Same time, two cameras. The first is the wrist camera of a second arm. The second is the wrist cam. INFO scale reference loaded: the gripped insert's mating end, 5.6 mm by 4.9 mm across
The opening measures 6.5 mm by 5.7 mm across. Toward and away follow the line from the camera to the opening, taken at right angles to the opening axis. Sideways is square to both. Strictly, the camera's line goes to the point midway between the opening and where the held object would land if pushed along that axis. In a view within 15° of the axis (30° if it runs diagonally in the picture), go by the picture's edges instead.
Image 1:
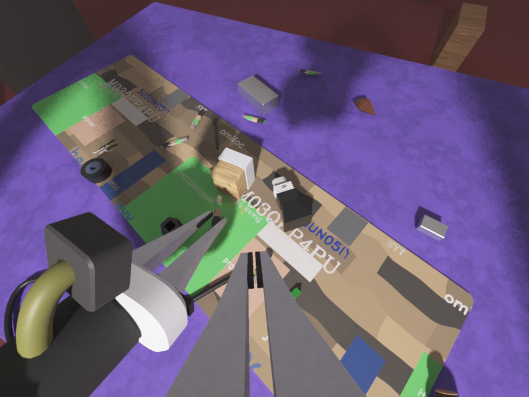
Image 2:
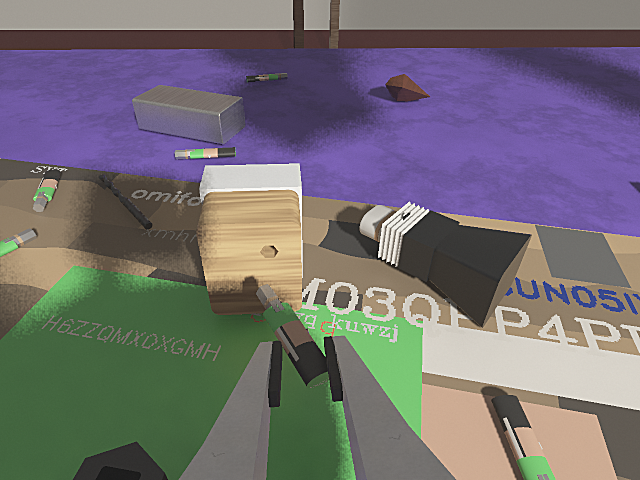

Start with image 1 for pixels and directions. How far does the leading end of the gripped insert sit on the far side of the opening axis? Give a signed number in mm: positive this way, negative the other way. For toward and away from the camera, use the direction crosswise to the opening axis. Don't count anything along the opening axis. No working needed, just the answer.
+1.4

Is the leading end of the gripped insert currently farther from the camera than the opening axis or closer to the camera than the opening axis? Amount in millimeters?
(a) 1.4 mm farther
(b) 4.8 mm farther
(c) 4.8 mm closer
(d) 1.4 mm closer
a

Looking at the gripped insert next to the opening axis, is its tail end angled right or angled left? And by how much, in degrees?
right, 23 degrees

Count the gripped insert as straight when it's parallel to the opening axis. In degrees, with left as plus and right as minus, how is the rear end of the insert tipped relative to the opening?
-23°

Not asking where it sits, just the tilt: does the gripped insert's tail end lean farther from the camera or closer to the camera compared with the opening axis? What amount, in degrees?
closer, 11 degrees

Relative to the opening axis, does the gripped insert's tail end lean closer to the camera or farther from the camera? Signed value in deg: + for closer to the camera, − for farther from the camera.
+11

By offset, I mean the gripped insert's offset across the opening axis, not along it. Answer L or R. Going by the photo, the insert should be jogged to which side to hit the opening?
R

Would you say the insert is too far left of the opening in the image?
Yes

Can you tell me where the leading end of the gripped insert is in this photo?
(219, 196)

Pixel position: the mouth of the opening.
(228, 184)

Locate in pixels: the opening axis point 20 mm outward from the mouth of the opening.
(219, 197)

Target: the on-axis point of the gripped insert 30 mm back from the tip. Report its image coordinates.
(215, 220)

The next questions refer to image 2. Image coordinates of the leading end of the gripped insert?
(263, 290)

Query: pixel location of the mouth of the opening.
(269, 251)

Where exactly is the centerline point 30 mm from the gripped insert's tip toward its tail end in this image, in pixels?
(308, 359)

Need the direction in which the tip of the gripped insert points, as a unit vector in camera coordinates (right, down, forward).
[-0.49, -0.55, 0.67]

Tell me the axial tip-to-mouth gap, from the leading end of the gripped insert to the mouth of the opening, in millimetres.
18.3 mm

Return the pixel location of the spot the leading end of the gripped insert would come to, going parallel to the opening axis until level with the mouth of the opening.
(264, 253)

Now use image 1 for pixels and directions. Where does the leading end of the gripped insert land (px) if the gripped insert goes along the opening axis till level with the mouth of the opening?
(227, 184)

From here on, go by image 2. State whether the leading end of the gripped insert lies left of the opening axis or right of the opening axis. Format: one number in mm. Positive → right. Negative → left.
-1.5

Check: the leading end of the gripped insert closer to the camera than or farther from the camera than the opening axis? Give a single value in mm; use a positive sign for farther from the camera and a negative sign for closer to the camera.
+0.9

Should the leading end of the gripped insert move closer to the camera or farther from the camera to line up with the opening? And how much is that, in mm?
closer, 0.9 mm
